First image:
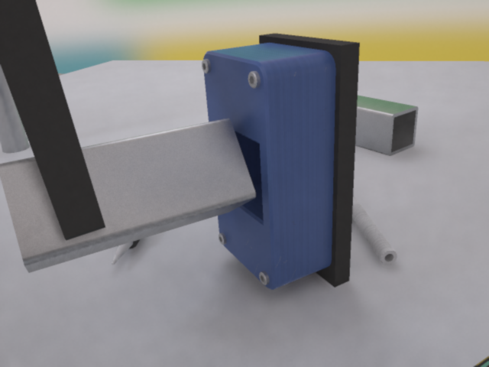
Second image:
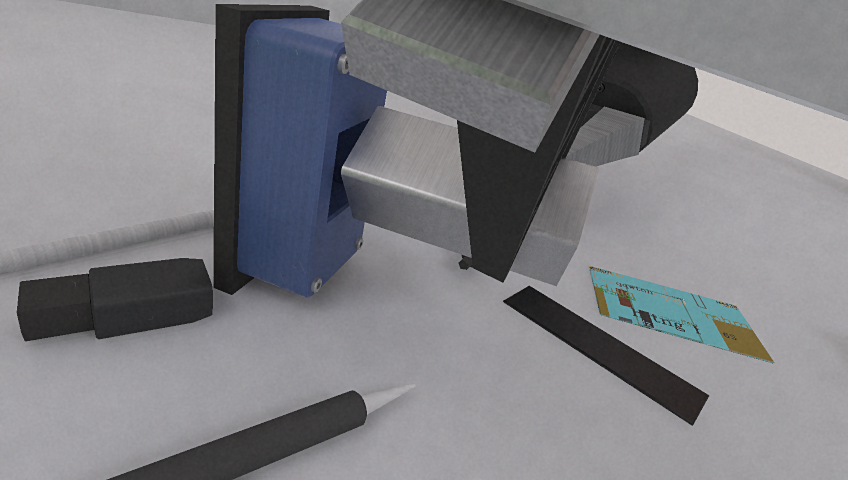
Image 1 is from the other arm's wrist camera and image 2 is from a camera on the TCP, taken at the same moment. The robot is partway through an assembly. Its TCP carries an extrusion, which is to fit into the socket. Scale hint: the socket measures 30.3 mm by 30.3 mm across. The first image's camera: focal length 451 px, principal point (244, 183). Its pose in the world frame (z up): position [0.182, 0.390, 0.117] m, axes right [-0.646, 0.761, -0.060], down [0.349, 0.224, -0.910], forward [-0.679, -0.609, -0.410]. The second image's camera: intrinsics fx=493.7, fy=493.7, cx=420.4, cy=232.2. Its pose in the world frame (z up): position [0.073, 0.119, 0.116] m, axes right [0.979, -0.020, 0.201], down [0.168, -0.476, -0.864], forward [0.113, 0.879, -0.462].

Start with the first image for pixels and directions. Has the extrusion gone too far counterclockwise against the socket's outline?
Yes
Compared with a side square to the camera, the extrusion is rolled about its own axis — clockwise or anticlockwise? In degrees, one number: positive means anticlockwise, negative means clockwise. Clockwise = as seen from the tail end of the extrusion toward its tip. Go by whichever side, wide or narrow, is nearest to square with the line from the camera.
11
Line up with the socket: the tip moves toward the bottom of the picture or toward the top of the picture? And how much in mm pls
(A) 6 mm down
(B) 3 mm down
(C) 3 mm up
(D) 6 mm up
B
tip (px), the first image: (227, 168)
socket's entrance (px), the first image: (239, 171)
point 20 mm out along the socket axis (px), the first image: (191, 185)
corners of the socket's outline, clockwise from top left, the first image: (218, 124), (258, 144), (262, 222), (224, 193)
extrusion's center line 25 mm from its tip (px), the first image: (165, 184)
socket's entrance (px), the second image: (353, 166)
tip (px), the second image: (366, 164)
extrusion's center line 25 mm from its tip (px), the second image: (433, 184)
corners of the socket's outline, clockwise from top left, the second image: (339, 135), (377, 116), (365, 191), (328, 220)
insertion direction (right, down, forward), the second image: [-0.93, -0.32, 0.19]
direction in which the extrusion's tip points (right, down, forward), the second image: [-0.93, -0.31, 0.20]
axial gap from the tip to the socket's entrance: 5 mm
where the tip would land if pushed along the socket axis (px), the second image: (354, 160)
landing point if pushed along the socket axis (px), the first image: (238, 165)
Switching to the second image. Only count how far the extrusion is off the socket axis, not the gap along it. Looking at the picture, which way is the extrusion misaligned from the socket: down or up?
Up
